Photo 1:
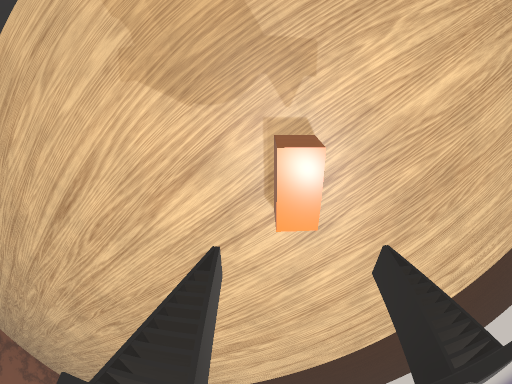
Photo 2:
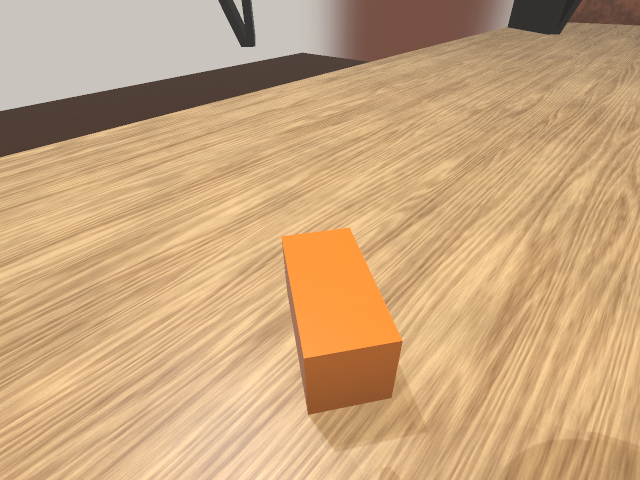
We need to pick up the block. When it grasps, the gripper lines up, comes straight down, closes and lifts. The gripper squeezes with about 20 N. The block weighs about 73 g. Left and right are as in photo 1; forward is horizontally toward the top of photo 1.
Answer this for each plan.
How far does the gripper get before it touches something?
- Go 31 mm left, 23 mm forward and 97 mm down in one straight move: About 94 mm
